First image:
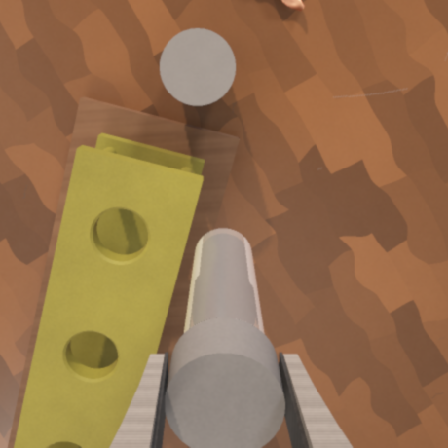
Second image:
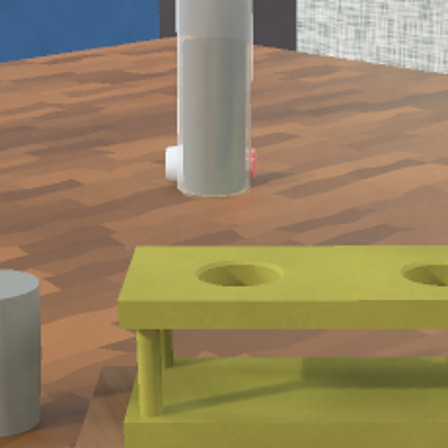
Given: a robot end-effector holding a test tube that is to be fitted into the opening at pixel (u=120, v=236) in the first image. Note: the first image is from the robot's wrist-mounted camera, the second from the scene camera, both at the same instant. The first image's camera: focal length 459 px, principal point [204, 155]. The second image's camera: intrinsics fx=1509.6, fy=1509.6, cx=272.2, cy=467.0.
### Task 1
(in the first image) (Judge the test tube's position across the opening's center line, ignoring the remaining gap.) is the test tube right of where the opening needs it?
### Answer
yes
